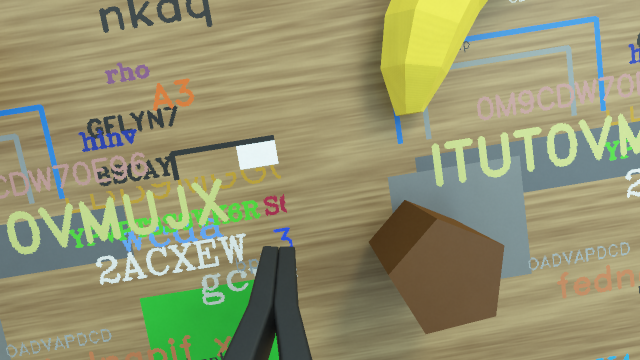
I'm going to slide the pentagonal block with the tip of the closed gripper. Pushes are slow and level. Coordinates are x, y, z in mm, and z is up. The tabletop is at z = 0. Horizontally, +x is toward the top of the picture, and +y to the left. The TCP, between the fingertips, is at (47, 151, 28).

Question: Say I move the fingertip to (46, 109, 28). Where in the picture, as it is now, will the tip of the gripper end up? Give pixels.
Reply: (395, 264)

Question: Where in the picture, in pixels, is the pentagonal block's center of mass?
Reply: (430, 259)

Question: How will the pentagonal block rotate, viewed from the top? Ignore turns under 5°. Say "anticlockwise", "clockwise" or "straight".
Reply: straight

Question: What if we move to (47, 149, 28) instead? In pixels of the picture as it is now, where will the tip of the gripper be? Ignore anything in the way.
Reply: (284, 264)
